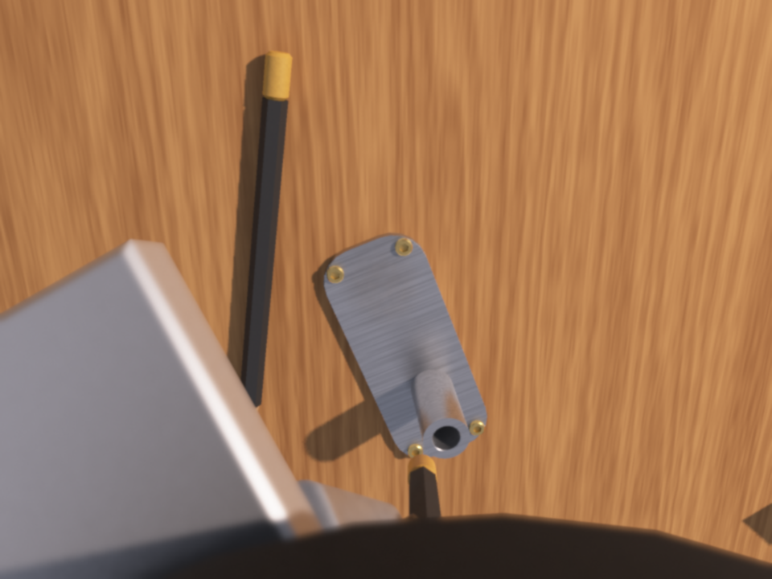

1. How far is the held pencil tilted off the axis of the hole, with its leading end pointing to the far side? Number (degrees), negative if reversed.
22

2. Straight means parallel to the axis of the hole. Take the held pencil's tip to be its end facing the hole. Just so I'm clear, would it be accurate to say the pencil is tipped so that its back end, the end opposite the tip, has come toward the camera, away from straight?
Yes

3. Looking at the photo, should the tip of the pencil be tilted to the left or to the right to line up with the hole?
To the left.

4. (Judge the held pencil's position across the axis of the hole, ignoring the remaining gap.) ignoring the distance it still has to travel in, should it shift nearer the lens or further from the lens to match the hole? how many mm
further from the lens, 10 mm

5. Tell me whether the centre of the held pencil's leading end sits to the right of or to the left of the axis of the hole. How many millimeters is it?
Left, 9 mm

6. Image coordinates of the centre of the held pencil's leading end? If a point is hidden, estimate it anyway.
x=421, y=467

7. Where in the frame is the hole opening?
x=446, y=438

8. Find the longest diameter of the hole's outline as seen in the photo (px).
28 px

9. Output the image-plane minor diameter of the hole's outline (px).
24 px

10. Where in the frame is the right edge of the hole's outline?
x=460, y=435

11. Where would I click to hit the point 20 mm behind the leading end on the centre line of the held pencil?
x=422, y=488

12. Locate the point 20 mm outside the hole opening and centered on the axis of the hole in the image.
x=458, y=479

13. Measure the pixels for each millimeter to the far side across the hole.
2.8

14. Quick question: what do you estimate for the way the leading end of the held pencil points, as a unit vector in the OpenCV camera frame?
[0.04, -0.03, 1.00]

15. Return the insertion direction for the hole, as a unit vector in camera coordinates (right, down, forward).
[-0.09, -0.38, 0.92]

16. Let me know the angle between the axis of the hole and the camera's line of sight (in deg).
35°

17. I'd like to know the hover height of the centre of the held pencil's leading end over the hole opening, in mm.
24 mm

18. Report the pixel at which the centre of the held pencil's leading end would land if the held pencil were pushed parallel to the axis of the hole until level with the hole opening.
x=410, y=418
